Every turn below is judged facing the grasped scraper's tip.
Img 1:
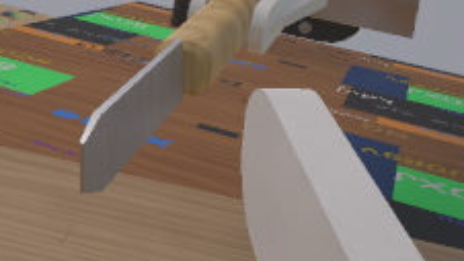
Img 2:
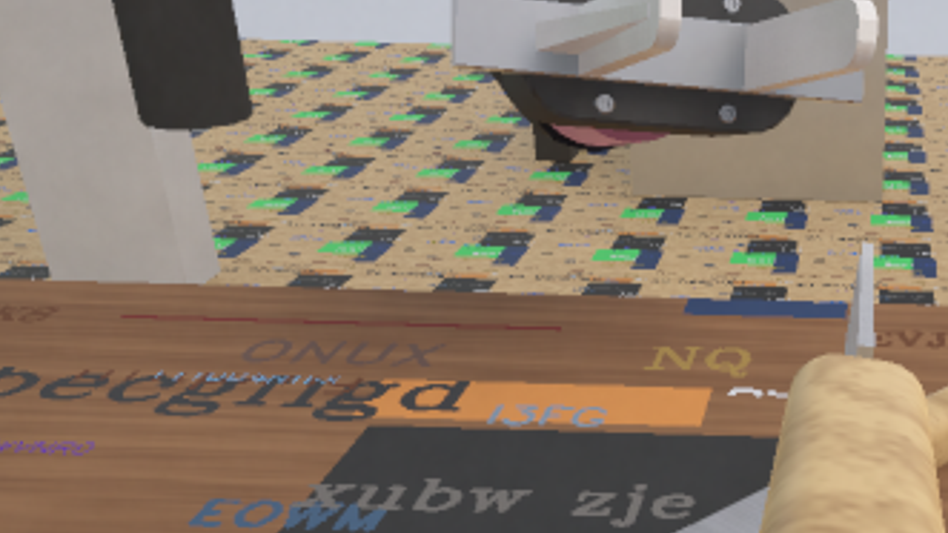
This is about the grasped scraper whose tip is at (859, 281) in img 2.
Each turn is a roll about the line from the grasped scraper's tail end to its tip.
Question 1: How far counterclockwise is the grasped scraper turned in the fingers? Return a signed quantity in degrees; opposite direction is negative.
8
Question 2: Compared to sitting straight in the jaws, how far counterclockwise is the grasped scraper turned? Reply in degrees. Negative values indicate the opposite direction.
8
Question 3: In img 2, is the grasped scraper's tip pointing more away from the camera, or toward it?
away
